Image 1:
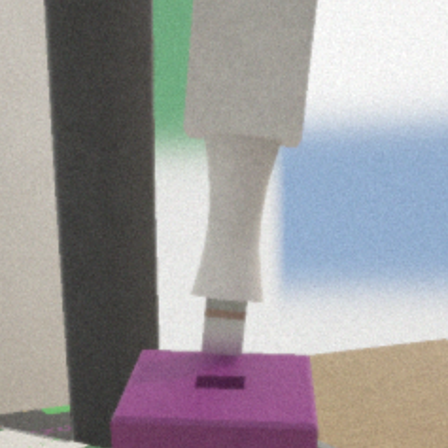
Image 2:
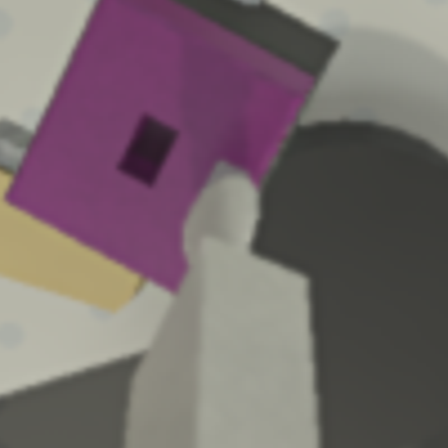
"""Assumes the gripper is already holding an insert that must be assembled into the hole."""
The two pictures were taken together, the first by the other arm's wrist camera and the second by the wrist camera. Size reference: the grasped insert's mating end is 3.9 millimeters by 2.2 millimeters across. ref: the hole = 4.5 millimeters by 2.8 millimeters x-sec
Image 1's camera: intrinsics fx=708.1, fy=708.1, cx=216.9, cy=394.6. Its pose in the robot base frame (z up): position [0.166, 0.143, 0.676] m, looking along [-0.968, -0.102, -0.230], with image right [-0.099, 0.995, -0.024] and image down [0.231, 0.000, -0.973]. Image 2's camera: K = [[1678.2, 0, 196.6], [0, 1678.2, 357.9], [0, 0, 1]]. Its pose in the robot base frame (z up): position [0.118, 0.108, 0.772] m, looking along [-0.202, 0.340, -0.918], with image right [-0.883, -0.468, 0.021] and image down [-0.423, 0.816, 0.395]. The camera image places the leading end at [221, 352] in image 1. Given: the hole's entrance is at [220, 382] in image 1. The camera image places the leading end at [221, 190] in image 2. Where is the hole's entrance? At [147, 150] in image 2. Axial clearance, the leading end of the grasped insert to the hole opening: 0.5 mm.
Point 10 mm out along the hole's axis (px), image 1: [220, 273]
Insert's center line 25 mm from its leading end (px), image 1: [248, 74]
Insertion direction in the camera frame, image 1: [0.00, 0.90, 0.44]
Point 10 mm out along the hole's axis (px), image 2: [112, 186]
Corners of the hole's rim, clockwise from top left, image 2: [143, 112], [180, 132], [151, 188], [115, 168]
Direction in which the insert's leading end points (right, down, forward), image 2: [0.02, -0.49, 0.87]
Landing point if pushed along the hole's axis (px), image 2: [222, 188]
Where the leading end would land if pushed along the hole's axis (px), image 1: [221, 357]
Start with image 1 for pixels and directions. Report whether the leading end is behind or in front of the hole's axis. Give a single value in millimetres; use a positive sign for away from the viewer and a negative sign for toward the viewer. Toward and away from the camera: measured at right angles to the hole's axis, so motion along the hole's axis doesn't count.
6
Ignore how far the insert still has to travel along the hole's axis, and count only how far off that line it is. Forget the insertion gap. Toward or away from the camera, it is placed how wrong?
Too far away from the camera
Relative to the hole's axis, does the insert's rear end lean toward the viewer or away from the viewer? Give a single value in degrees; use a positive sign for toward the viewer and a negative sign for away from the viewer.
-13
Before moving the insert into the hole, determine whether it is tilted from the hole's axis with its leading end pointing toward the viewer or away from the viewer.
Toward
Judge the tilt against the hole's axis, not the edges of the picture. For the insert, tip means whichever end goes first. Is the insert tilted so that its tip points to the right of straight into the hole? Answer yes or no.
no
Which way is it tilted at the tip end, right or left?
left
